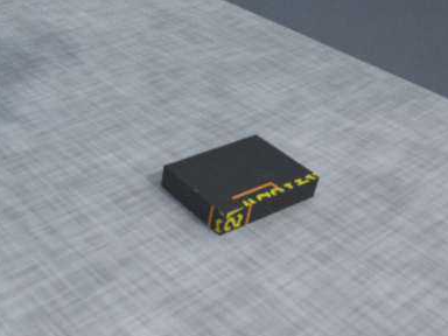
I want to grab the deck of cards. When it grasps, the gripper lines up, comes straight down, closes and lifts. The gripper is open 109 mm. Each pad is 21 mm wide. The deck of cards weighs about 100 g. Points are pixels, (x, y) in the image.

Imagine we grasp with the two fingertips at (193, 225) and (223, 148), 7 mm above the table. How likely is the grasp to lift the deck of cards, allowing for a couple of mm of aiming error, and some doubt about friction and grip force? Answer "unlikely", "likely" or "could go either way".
unlikely
